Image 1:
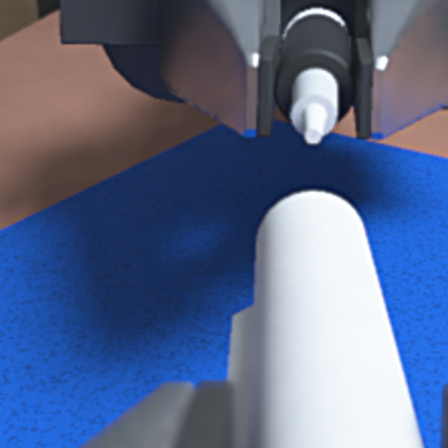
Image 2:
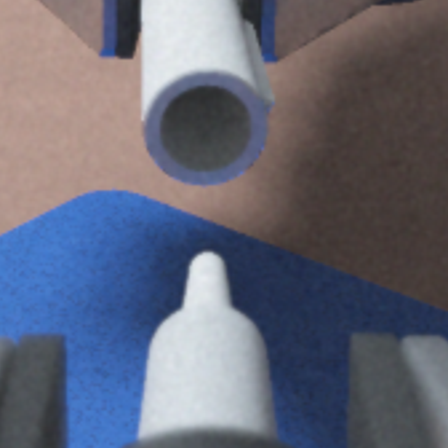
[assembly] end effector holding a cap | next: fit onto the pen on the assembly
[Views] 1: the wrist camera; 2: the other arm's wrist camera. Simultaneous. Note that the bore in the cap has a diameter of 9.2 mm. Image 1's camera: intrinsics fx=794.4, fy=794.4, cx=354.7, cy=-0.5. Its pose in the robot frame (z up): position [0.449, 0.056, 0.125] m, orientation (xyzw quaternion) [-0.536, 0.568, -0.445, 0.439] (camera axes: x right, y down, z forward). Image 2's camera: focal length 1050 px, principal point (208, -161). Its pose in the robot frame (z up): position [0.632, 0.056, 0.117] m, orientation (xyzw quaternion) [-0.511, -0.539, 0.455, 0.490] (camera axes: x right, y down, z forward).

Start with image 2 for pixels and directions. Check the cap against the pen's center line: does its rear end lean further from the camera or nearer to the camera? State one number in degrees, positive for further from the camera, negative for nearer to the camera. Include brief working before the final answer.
Leading end at (205, 128)
30 mm back along its center line: (191, 20)
If it were straight, that would be at (206, 26)
The difference has a component of 6.5 px nearer to the camera
At about 7.63 px/mm, that's 6.5 / 7.63 = 0.9 mm
Its rear end leans asin(0.9 / 30) = 2° that way, so its leading end points further from the camera
Answer: -2

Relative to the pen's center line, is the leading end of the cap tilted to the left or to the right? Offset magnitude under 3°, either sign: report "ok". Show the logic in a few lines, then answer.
Leading end at (205, 128)
30 mm back along its center line: (191, 20)
If it were straight, that would be at (206, 26)
The difference has a component of 15.1 px to the left
At about 7.91 px/mm, that's 15.1 / 7.91 = 1.9 mm
Its rear end leans asin(1.9 / 30) = 4° that way, so its leading end points to the right
Answer: right

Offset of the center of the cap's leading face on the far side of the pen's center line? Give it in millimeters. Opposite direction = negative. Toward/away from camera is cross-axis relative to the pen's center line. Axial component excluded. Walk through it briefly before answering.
Image 2: leading end at (205, 128), pen at (208, 269)
Image 1: leading end at (311, 242), pen at (313, 135)
Let g be the gap along the axis, d the offset away from image 2's camera, and s the offset to the right in image 2
s ≈ -0.2 mm
In image 2 it looks 12.7 mm out along the axis: 0.52 g - 0.85 d = 12.7
In image 1 it looks 12.1 mm out along the axis: 0.33 g + 0.94 d + 0.01 s = 12.1
Solving: g = 28.9 mm, d = 2.7 mm
Answer: 2.7

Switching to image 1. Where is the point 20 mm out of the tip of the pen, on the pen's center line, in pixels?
(311, 189)

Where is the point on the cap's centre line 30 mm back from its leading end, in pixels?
(330, 413)

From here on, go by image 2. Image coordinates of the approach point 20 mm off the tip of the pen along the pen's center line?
(208, 143)

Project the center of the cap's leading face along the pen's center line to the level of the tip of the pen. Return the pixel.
(205, 304)

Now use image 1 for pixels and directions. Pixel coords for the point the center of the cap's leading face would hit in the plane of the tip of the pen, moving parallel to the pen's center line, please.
(314, 153)

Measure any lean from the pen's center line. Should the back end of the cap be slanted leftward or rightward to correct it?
It should be slanted leftward.

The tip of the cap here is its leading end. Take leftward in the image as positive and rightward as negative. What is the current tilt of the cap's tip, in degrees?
4°

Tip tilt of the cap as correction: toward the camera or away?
As correction, the tip should be tilted 2° toward the camera.

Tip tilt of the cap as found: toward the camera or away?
As found, the tip is tilted 2° away from the camera.
